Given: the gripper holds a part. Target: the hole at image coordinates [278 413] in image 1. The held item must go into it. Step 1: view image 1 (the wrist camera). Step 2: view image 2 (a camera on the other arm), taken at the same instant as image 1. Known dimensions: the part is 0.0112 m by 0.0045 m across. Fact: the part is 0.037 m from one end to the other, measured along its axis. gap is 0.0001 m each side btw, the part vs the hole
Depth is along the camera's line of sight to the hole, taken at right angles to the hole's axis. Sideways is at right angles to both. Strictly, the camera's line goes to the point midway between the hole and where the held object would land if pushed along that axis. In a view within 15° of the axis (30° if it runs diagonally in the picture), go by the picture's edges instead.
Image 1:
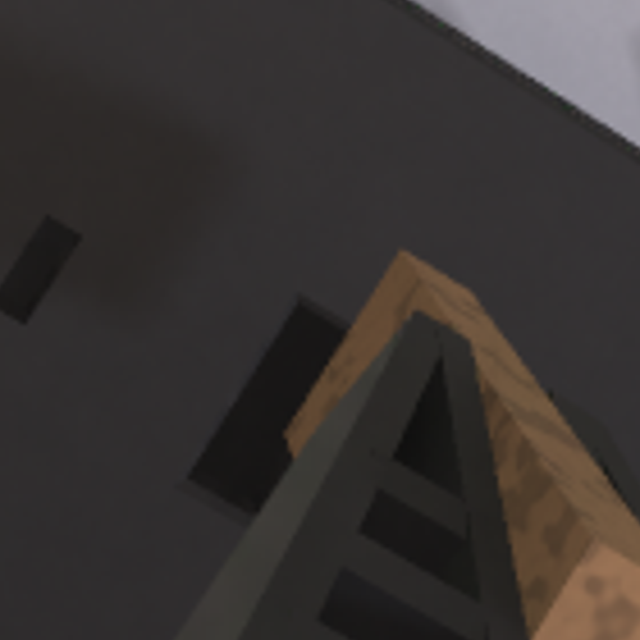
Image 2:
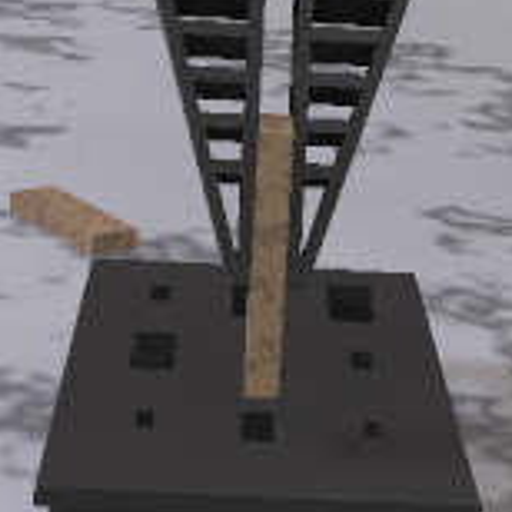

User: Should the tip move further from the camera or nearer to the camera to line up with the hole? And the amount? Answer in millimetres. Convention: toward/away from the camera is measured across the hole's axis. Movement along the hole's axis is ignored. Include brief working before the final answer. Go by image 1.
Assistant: Image 1: tip at (378, 361), hole at (278, 413)
Image 2: tip at (260, 382), hole at (259, 423)
Let g be the gap along the axis, d the offset away from image 1's camera, and s the offset to the right in image 1
s ≈ 6.1 mm
In image 1 it looks -0.5 mm out along the axis: 0.36 g + 0.93 d - 0.07 s = -0.5
In image 2 it looks 5.7 mm out along the axis: 0.93 g + 0.2 d - 0.32 s = 5.7
Solving: g = 9.0 mm, d = -3.6 mm
So: further, 3.6 mm
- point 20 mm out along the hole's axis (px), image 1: (329, 565)
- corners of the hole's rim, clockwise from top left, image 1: (299, 305), (368, 347), (257, 522), (187, 482)
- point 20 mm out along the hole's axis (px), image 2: (267, 290)
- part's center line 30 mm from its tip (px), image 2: (272, 172)
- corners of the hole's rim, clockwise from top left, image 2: (242, 407), (275, 409), (276, 440), (242, 439)
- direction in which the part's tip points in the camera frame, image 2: [-0.06, 0.98, 0.19]
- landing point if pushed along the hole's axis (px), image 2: (257, 443)
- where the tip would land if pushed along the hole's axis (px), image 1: (351, 309)

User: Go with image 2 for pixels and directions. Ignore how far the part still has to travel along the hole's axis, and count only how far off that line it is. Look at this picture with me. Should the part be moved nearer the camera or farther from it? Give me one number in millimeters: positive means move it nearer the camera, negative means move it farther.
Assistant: -7.1 mm
